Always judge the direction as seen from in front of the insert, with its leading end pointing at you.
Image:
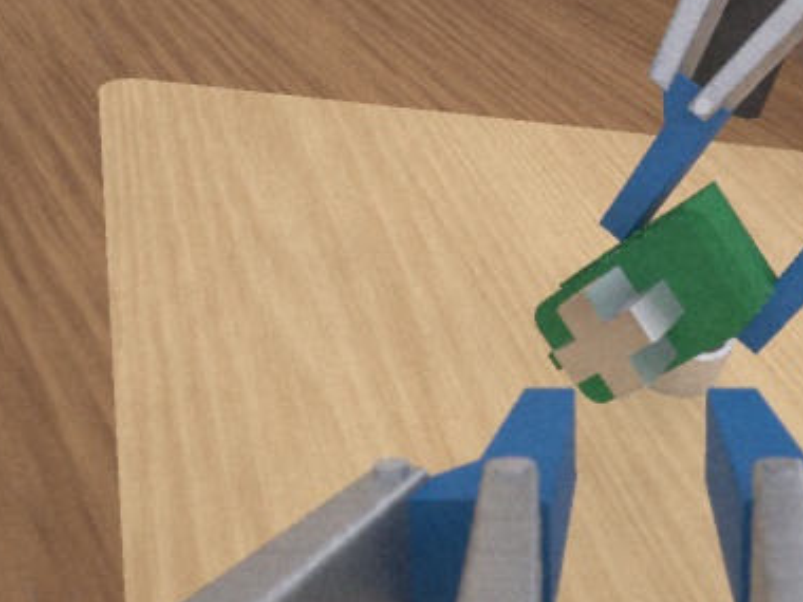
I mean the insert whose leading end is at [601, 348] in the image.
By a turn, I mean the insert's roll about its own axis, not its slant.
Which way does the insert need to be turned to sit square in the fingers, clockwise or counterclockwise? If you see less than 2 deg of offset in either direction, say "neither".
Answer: Counterclockwise
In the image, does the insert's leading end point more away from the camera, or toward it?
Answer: Toward
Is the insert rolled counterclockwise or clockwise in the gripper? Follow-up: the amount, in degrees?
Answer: Clockwise, 19.3 deg
